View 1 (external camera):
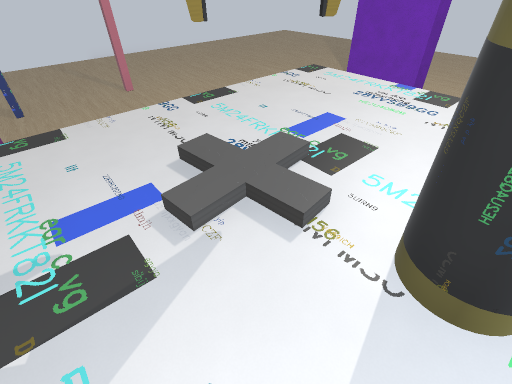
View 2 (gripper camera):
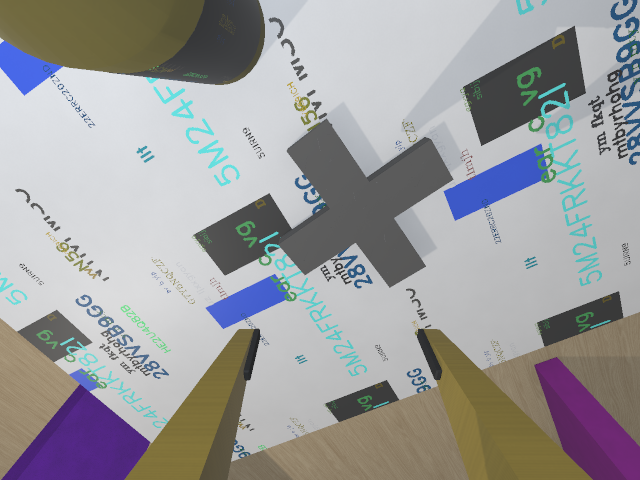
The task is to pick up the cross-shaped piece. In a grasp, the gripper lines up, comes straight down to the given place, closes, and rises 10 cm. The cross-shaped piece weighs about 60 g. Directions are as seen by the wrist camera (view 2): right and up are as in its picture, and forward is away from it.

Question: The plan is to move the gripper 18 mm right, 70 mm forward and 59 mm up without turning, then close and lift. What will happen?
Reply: It's held firmly, and lifts cleanly.
